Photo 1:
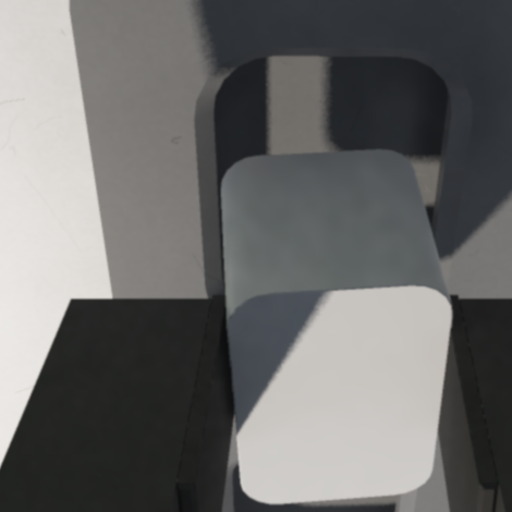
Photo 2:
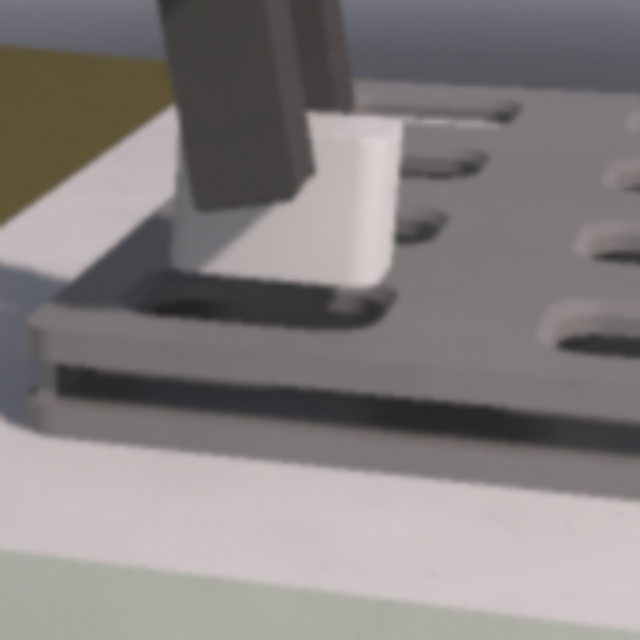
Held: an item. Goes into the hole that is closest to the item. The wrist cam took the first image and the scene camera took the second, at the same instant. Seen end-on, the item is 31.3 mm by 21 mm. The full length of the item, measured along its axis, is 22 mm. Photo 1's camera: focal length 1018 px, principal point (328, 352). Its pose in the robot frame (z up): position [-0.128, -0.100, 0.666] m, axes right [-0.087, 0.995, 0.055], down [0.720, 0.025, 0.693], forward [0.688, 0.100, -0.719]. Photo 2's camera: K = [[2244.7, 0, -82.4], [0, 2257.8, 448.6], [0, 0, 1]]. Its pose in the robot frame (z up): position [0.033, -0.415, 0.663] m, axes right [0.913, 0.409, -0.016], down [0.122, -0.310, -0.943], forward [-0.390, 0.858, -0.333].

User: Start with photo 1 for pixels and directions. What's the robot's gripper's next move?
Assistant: Swing the item's tail end 3° left, pivoting on its leading end. Shift the item 2 mm right and 4 mm toward the camera. Then guide it straight in.
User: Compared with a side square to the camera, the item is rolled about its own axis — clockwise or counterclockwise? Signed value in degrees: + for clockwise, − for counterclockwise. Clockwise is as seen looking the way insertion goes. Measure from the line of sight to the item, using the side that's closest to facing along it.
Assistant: +6
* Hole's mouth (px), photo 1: (330, 209)
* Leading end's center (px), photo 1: (319, 266)
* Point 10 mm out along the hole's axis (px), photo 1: (335, 263)
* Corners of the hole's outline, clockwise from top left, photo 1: (209, 65), (461, 66), (426, 323), (223, 326)
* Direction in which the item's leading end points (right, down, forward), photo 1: [-0.10, -0.71, 0.70]
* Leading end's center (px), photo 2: (281, 264)
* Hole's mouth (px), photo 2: (257, 297)
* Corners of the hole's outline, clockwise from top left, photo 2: (119, 310), (165, 267), (391, 285), (360, 331)
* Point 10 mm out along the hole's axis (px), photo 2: (260, 234)
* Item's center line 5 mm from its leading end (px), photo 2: (283, 232)
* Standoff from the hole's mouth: 6 mm
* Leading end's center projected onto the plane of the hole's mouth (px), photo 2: (279, 302)
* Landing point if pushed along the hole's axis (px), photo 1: (316, 235)
